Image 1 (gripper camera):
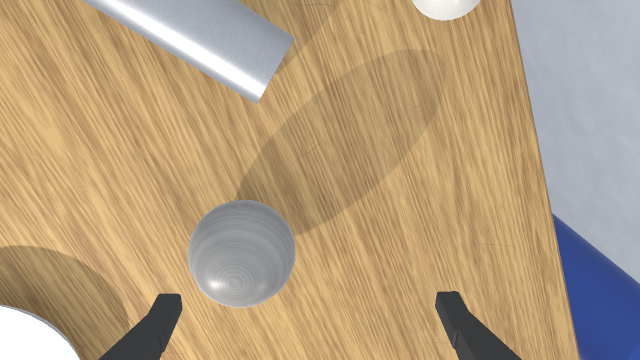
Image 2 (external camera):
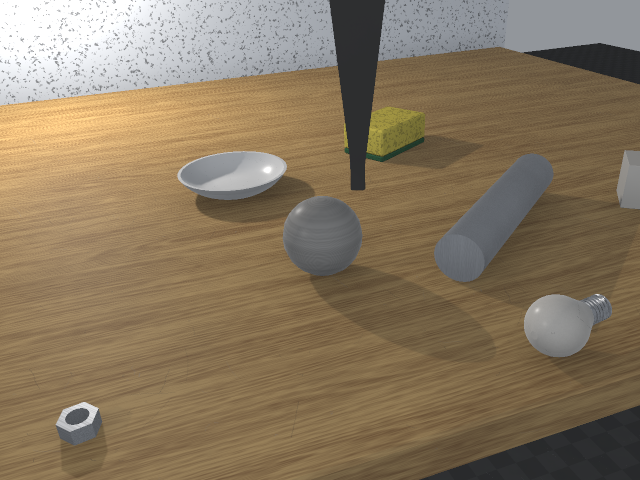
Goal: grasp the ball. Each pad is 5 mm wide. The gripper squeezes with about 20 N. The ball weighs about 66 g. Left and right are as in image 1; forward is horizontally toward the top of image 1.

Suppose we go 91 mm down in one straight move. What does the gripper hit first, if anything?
The ball
